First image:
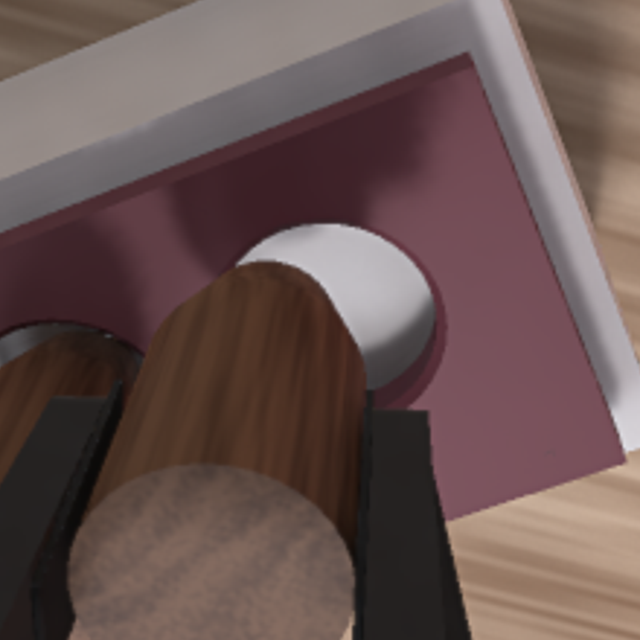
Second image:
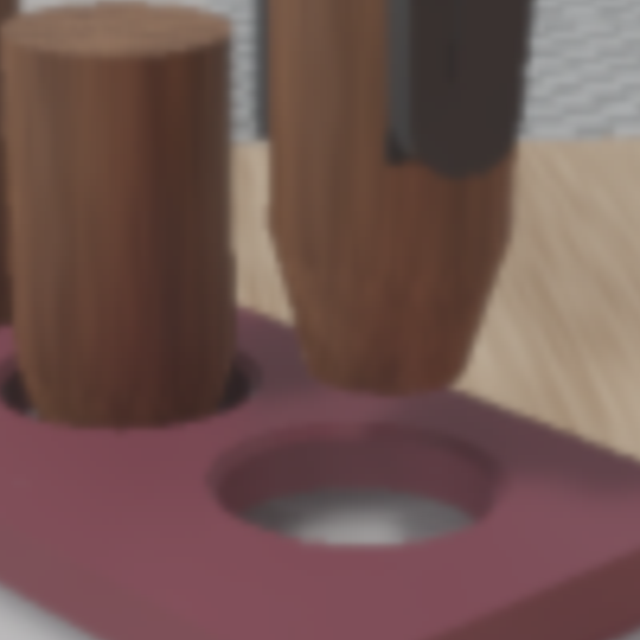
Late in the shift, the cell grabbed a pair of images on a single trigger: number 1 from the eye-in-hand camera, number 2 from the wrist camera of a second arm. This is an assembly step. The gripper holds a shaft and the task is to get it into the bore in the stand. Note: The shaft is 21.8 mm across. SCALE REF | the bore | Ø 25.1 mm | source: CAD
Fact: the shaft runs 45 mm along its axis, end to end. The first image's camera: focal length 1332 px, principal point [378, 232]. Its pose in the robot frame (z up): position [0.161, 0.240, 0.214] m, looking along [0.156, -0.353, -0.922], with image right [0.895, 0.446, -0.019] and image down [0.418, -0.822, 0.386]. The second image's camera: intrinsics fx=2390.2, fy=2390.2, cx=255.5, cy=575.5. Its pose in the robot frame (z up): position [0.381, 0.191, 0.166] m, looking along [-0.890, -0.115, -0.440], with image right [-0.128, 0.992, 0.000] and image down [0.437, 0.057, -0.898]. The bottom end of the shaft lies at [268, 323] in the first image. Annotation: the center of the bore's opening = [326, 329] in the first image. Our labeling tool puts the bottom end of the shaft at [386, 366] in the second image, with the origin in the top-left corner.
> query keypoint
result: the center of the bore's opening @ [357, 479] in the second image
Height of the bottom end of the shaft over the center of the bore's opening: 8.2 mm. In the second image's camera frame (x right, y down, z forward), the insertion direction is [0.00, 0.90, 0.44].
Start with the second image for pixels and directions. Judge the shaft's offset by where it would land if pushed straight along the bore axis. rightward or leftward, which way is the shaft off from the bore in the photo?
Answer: rightward
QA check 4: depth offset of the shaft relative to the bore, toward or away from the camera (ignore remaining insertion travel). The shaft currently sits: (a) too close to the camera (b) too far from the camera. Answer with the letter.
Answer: b
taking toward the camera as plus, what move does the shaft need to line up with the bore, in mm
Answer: +7 mm
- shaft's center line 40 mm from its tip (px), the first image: [219, 550]
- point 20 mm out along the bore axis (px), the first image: [315, 420]
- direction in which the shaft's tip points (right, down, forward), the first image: [0.02, -0.38, 0.92]
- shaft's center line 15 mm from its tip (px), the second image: [390, 207]
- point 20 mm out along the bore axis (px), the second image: [361, 267]
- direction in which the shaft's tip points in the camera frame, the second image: [0.00, 0.90, 0.44]
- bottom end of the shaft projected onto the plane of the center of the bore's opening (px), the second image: [384, 448]
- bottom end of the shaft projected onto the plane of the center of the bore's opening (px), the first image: [275, 290]
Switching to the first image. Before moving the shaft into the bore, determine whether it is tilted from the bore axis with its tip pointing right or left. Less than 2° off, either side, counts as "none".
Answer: none
